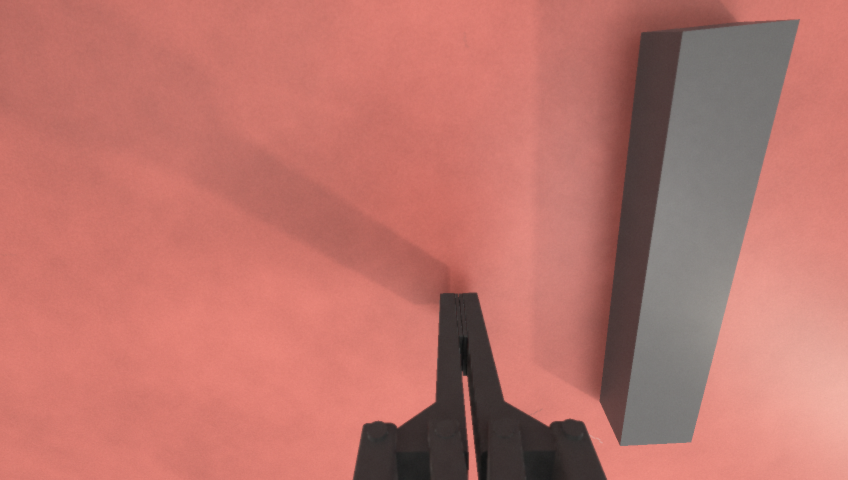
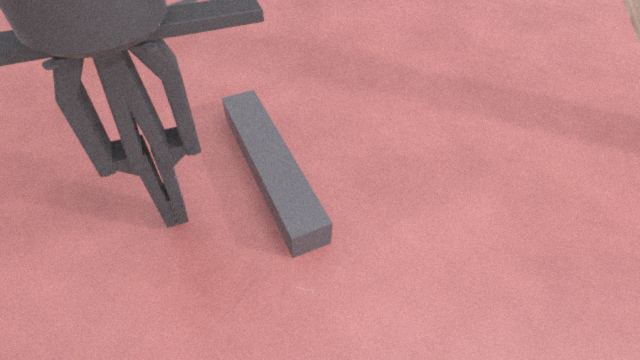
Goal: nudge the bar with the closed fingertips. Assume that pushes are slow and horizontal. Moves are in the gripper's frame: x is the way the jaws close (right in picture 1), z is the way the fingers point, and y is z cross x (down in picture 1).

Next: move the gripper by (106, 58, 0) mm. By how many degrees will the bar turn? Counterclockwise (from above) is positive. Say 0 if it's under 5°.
27
